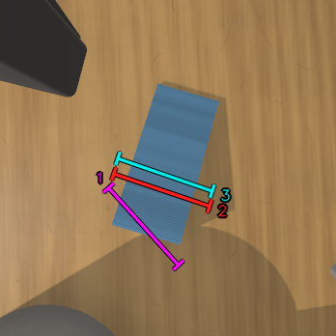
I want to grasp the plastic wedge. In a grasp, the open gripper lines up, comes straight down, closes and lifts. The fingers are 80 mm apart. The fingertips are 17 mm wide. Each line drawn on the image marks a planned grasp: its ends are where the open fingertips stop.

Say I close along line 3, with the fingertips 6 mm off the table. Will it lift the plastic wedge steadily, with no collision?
Yes
